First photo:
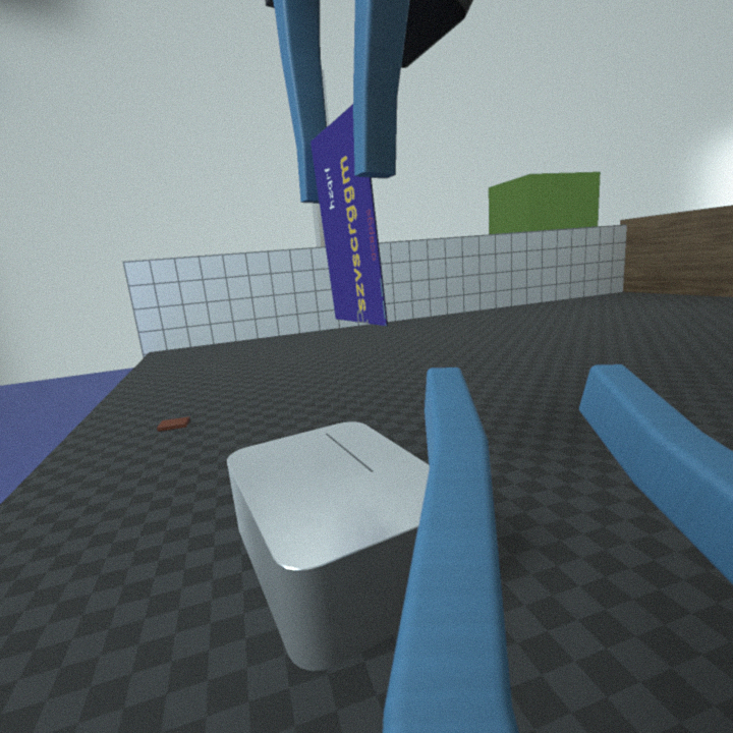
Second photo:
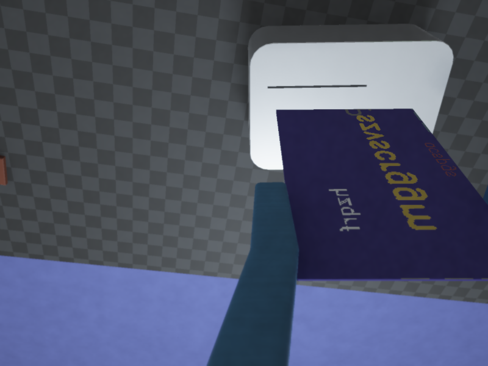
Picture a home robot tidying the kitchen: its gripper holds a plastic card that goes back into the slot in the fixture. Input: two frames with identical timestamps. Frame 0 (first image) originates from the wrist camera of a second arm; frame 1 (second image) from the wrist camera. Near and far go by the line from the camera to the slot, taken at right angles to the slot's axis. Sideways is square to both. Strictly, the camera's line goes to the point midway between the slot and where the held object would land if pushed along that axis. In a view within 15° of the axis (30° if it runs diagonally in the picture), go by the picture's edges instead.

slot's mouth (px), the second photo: x=317, y=86
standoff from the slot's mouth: 61.5 mm
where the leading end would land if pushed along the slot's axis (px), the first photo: x=369, y=443
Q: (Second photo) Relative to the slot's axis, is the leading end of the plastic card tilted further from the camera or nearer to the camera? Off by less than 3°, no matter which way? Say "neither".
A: neither
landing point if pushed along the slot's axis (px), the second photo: x=317, y=62
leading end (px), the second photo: x=343, y=109
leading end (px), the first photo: x=358, y=322
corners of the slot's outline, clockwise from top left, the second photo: x=269, y=86, x=365, y=84, x=364, y=86, x=269, y=88
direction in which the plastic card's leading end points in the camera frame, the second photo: [0.01, -0.59, 0.81]
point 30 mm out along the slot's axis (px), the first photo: x=340, y=392
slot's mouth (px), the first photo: x=346, y=450
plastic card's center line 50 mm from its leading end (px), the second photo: x=377, y=183
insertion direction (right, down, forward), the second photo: [-0.01, -0.56, 0.83]
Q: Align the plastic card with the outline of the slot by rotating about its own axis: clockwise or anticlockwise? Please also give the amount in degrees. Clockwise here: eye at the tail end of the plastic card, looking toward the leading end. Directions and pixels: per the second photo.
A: 0°
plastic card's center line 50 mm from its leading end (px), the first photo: x=344, y=210
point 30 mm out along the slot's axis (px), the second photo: x=327, y=108
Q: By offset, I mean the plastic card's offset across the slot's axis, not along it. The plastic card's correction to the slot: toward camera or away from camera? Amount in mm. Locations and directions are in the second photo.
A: Away from camera, 11.8 mm.
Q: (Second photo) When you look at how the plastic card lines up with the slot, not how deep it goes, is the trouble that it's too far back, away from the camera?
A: No
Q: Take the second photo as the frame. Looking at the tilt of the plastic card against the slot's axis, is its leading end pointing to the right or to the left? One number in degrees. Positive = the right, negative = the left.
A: +2
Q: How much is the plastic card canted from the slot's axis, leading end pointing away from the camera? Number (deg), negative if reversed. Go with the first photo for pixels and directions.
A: -1
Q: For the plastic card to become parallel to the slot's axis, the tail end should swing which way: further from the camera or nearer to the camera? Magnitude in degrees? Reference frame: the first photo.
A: nearer, 1°
